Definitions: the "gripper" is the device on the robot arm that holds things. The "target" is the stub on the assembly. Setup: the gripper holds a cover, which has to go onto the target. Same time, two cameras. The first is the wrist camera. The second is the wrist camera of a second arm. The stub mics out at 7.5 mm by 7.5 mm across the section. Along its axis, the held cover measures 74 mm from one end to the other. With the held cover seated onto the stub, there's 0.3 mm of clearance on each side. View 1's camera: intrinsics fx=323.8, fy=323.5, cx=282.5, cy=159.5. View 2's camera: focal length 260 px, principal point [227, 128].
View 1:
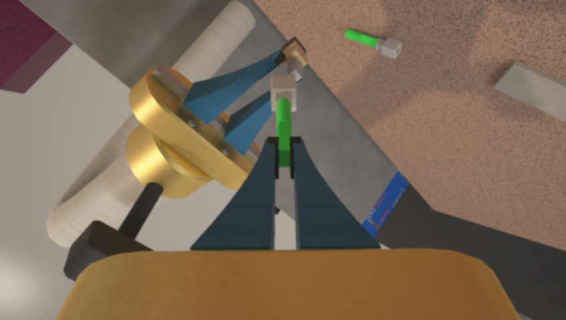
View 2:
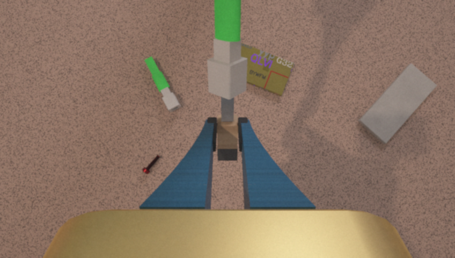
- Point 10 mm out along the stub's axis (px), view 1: [296, 83]
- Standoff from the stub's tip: 1 mm
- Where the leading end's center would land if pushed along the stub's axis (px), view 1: [283, 86]
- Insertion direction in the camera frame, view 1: [0.00, -0.63, 0.78]
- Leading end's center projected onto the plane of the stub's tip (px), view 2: [227, 93]
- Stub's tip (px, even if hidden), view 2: [227, 85]
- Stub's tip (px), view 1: [295, 76]
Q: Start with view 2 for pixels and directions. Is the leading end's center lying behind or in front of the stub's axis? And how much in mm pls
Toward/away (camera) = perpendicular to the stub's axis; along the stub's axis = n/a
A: In front, 10 mm
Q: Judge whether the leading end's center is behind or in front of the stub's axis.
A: In front
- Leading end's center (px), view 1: [283, 86]
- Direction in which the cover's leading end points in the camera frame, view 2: [0.00, 0.84, 0.55]
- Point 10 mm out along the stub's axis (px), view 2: [227, 69]
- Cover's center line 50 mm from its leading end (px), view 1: [284, 130]
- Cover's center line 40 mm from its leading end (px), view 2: [227, 11]
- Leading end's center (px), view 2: [227, 91]
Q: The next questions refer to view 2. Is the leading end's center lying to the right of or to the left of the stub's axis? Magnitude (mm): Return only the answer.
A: 0 mm
